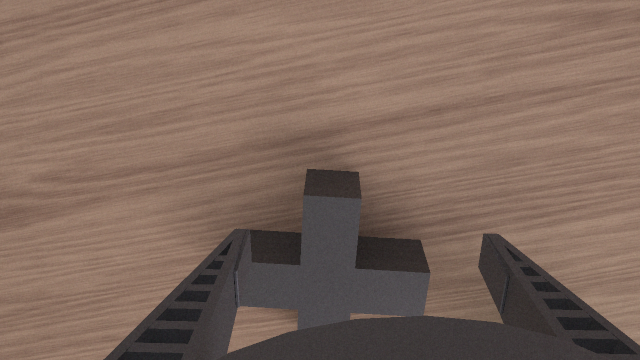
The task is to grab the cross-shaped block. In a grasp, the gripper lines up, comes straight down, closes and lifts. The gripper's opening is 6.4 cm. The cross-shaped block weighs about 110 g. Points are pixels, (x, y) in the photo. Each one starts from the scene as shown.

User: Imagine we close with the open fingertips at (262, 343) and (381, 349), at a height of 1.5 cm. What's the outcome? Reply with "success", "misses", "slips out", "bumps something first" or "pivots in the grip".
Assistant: success

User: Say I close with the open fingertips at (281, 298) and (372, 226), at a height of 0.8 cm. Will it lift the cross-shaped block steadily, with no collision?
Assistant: Yes
